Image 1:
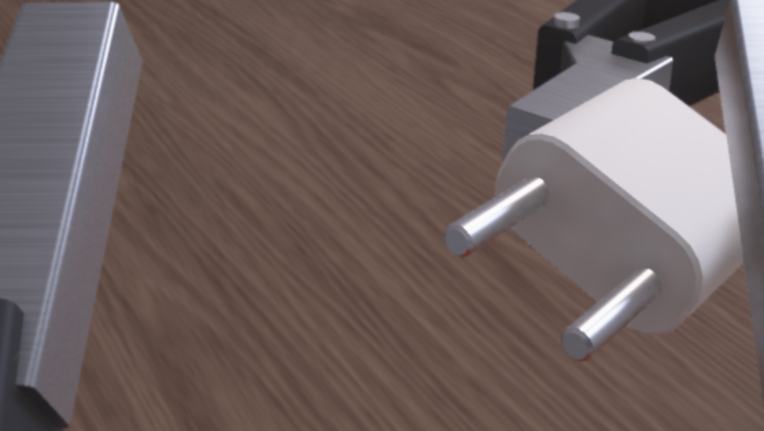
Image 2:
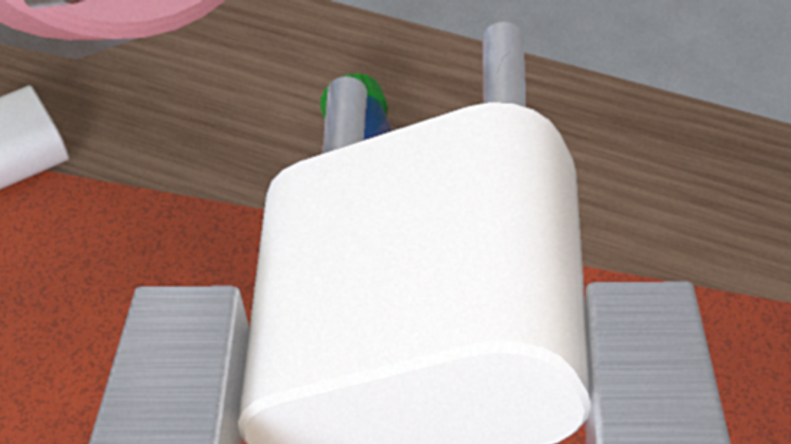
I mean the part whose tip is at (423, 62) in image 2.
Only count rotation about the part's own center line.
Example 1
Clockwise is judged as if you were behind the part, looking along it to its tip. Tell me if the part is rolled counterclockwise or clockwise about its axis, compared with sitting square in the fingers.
counterclockwise
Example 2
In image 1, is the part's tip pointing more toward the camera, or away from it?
toward
